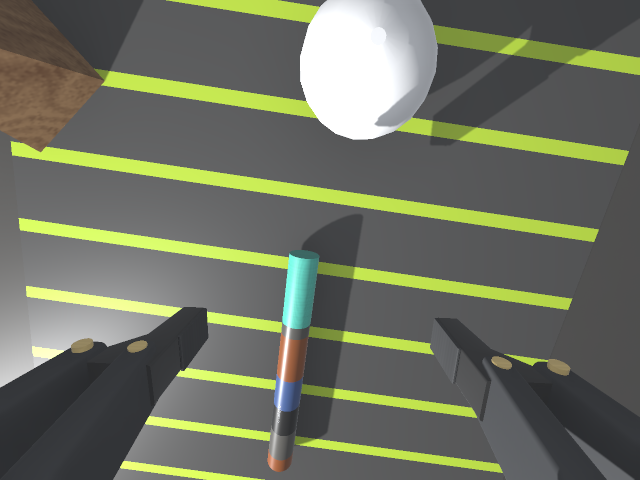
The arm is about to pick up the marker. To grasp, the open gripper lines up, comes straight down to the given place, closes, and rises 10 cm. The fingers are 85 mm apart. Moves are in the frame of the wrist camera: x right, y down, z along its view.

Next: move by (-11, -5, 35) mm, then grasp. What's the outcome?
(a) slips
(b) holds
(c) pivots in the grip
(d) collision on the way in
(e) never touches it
e
